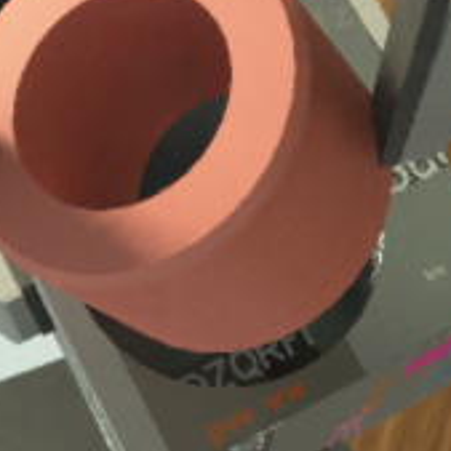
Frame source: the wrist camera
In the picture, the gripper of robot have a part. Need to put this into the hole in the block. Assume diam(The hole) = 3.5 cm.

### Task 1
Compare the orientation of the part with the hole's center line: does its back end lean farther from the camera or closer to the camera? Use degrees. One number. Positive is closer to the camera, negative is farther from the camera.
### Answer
2

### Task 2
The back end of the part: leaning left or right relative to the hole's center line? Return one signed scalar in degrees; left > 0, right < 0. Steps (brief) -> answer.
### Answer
Leading end at (231, 187)
20 mm back along its center line: (144, 115)
If it were straight, that would be at (233, 105)
The difference has a component of 89.0 px left
At about 11.25 px/mm, that's 89.0 / 11.25 = 7.9 mm
Its back end leans asin(7.9 / 20) = 23° that way, so its leading end points right
Answer: 23

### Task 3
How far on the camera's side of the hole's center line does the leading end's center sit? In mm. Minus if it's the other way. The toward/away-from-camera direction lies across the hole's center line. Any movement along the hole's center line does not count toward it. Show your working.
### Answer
Leading end at (231, 187), hole at (226, 233)
Gap along the axis ≈ 13.5 mm
Pushed straight in, it lands at (229, 232)
Its miss has a component of 1.3 px farther from the camera
Scale that way ≈ 8.47 px/mm
Offset = 1.3 / 8.47 = 0.2 mm
Answer: -0.2

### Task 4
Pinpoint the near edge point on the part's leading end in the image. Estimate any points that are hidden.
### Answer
(228, 352)

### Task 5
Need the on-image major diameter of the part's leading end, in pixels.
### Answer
335 px

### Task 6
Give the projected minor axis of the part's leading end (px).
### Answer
289 px

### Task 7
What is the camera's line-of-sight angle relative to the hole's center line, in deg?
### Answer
20 degrees
